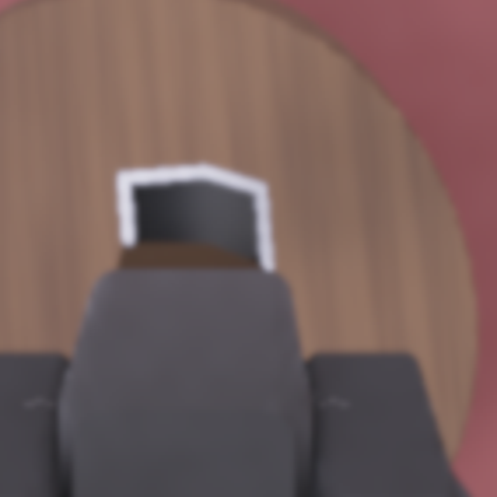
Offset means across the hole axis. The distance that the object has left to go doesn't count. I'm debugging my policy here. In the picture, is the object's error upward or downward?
Downward
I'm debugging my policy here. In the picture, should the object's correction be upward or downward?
Upward
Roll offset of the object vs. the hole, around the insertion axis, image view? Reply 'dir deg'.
cw 4.7
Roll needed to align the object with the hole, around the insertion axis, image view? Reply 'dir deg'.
ccw 4.7
